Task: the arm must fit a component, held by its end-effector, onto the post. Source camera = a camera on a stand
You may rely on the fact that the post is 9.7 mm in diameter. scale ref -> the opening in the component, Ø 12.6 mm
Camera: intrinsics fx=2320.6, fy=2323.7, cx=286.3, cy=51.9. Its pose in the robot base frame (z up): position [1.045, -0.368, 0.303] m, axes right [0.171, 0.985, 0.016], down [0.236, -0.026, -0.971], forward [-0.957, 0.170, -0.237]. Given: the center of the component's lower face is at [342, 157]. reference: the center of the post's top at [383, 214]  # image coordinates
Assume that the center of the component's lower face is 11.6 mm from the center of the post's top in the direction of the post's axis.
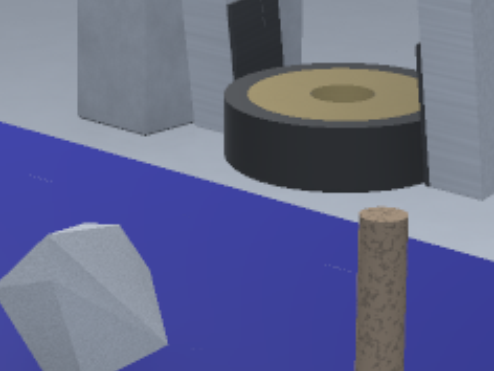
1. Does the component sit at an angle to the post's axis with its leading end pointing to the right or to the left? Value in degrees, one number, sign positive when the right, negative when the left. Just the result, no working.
+0.7

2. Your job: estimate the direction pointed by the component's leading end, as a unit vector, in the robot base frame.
[-0.02, 0.02, -1.00]

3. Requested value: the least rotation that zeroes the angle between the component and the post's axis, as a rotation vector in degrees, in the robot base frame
[-1, -1, 0]

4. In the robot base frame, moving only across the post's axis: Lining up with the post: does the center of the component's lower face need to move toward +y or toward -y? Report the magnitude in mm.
+y, 8 mm

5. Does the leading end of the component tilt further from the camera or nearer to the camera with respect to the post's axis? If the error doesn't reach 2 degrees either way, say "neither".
neither

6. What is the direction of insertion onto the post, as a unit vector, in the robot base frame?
[0.00, 0.00, -1.00]

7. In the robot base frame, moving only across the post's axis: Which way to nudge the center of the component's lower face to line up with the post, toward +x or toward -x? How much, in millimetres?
+x, 1 mm

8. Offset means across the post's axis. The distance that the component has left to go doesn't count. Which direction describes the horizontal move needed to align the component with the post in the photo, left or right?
Right

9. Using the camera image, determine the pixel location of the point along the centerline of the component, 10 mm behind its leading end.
[342, 107]

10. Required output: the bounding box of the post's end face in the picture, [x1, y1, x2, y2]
[358, 206, 408, 221]

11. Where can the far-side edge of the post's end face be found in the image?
[383, 206]

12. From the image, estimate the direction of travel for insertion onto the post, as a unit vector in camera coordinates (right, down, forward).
[-0.02, 0.97, 0.24]

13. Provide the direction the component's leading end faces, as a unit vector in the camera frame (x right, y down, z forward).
[0.00, 0.97, 0.26]

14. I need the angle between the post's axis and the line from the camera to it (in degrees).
72.4 degrees

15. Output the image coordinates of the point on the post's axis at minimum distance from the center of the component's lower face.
[385, 157]

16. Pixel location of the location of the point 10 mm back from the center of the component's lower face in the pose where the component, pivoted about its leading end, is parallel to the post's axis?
[343, 107]

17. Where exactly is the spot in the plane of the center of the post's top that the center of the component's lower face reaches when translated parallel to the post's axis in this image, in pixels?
[340, 214]

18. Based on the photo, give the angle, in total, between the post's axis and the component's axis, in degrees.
1.4 degrees
